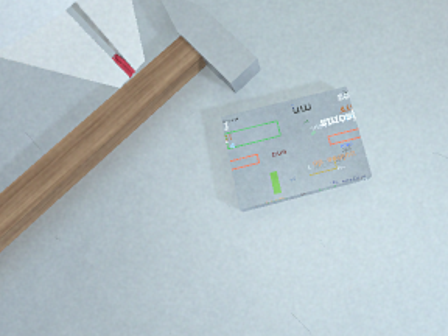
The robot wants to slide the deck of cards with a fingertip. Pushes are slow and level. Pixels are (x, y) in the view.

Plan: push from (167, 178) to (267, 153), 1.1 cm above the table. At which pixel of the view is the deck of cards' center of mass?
(295, 148)

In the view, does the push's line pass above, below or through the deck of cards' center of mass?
Through it

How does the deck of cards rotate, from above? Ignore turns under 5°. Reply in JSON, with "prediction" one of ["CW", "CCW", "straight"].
{"prediction": "straight"}
